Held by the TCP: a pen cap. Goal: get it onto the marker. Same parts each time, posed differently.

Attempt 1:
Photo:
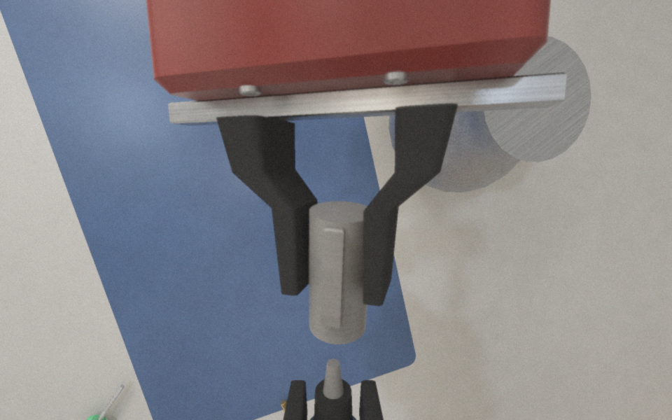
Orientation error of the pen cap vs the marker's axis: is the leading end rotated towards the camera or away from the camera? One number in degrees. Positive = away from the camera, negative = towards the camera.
+6
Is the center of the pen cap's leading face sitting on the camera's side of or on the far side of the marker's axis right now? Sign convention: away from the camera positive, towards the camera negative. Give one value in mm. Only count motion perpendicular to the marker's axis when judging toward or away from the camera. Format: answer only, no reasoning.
+1.0
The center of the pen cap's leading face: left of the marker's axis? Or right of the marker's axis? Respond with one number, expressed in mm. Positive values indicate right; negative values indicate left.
+1.2

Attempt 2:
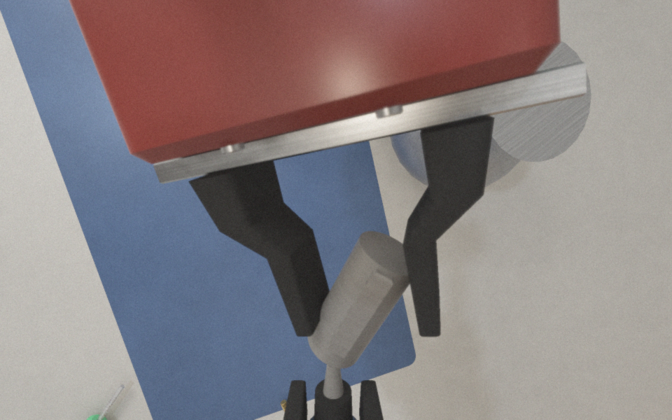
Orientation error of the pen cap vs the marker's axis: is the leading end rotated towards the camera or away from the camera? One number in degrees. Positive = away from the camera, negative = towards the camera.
+14
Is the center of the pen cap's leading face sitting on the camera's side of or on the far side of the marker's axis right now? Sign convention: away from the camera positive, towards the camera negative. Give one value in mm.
+0.2
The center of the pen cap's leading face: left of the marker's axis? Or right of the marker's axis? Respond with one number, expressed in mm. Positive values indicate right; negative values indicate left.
+0.1

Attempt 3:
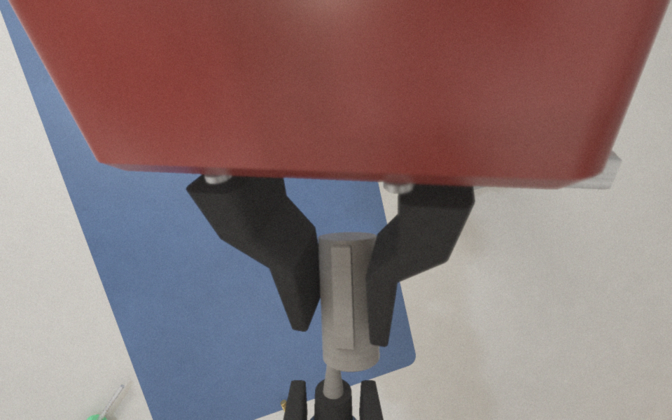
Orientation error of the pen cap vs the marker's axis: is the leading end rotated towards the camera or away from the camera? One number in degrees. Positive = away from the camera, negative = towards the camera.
-9
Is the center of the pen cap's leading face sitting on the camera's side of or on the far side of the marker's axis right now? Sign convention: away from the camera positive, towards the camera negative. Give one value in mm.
-1.6
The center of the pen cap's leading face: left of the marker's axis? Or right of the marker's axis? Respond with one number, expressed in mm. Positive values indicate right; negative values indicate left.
+5.5

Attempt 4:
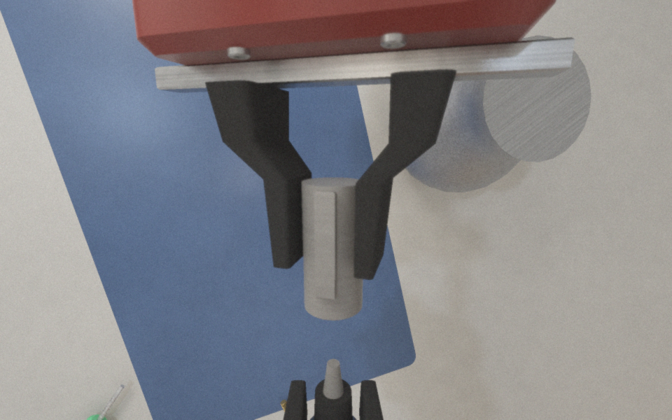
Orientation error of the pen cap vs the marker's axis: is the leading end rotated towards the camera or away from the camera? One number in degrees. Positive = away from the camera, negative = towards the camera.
0
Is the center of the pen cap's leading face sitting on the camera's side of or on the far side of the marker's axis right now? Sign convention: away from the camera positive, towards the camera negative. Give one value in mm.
0.0
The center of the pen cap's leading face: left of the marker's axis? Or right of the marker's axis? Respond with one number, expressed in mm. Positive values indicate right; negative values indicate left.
0.0

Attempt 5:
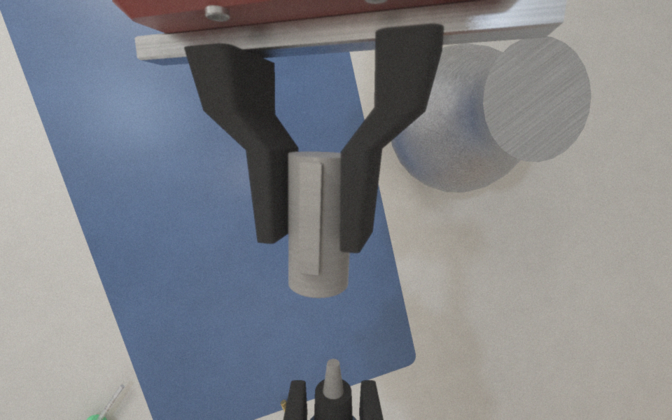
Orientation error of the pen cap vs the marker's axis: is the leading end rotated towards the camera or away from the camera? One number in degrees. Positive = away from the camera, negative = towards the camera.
+1
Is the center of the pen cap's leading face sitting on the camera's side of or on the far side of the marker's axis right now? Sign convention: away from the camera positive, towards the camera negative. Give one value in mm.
-0.9
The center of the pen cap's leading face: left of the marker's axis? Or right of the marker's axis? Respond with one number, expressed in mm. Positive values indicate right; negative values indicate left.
-4.4

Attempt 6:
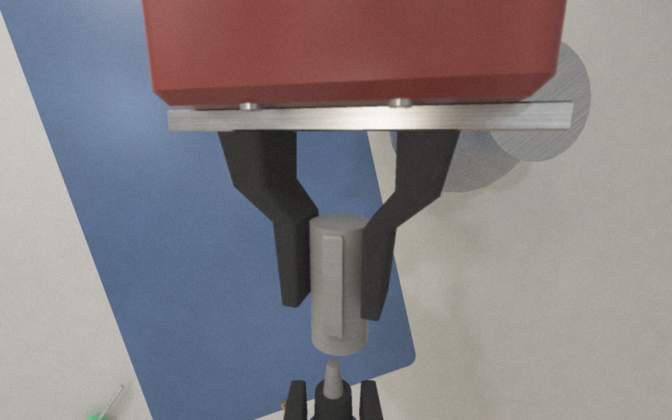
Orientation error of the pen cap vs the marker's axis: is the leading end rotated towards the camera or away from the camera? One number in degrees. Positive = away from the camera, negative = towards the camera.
0
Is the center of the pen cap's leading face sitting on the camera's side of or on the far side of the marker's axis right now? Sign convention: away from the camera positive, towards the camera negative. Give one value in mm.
+0.3
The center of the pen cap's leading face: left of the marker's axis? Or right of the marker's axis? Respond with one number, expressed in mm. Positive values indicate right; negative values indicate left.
+1.9

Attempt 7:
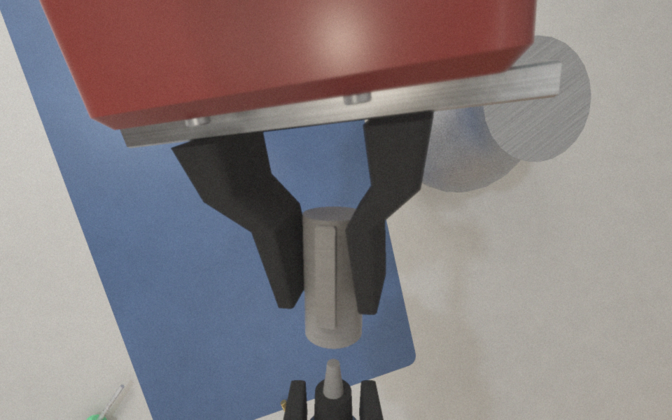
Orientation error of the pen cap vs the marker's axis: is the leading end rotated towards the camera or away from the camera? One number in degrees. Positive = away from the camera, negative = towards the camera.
0
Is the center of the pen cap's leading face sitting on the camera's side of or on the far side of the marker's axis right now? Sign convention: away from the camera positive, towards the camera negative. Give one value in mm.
0.0
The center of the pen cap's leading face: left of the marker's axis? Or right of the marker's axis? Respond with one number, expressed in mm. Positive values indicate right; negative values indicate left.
+0.1

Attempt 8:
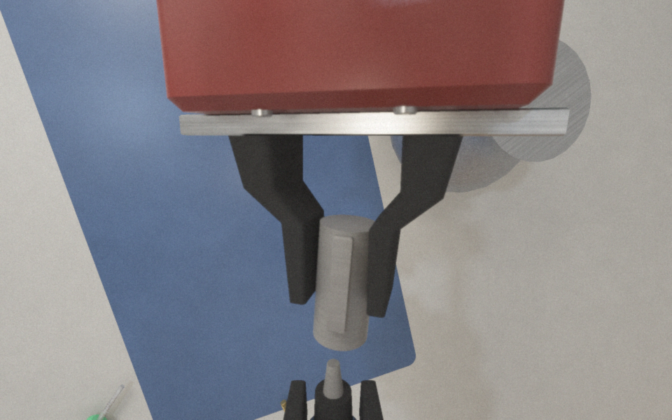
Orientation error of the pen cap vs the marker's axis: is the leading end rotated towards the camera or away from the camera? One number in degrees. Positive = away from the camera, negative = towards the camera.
+1
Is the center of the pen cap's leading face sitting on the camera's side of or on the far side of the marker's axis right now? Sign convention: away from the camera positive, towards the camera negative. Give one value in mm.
+4.1
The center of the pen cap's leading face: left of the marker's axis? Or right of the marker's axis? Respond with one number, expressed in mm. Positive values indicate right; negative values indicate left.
+2.1
